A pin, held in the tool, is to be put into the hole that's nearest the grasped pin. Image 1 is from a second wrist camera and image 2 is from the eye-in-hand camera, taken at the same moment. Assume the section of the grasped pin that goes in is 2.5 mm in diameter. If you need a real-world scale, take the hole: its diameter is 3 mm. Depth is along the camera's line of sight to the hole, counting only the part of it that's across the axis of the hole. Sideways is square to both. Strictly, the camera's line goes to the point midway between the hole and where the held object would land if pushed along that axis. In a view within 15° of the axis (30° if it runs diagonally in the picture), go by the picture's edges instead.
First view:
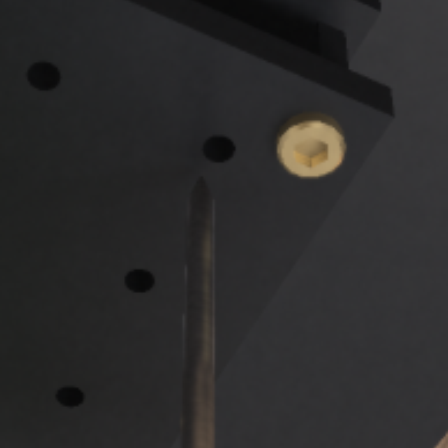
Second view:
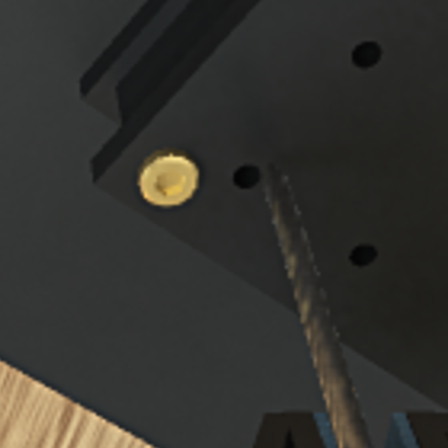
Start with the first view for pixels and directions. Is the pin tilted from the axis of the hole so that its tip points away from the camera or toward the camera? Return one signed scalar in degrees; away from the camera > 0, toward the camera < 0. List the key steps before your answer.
Tip at (201, 177)
30 mm back along its center line: (197, 406)
If it were straight, that would be at (197, 406)
The difference has a component of 0.0 px away from the camera
At about 9.25 px/mm, that's 0.0 / 9.25 = 0.0 mm
Its tail end leans asin(0.0 / 30) = 0° that way
Answer: 0
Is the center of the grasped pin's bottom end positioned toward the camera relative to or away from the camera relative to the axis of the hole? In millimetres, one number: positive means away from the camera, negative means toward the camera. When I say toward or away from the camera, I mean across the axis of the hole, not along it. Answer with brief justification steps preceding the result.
The first view: tip at (201, 177), hole at (218, 149)
The second view: tip at (270, 164), hole at (246, 176)
Let g be the gap along the axis, d the offset away from the first view's camera, and s the offset to the right in the first view
s ≈ -1.6 mm
In the first view it looks 2.6 mm out along the axis: 0.58 g + 0.82 d + 0.01 s = 2.6
In the second view it looks -0.5 mm out along the axis: 0.56 g - 0.72 d - 0.41 s = -0.5
Solving: g = 1.1 mm, d = 2.4 mm
Answer: +2.4
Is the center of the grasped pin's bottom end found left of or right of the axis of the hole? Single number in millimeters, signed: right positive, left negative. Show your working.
Tip at (201, 177), hole at (218, 149)
Gap along the axis ≈ 1.0 mm
Pushed straight in, it lands at (201, 170)
Its miss has a component of 17.3 px left
Scale that way ≈ 10.99 px/mm
Offset = 17.3 / 10.99 = 1.6 mm
Answer: -1.6
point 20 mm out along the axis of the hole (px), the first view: (218, 292)
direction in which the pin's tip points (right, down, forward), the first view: [0.01, -0.71, 0.71]
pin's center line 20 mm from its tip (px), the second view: (304, 278)
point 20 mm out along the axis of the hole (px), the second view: (278, 290)
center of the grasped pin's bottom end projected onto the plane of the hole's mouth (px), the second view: (268, 159)
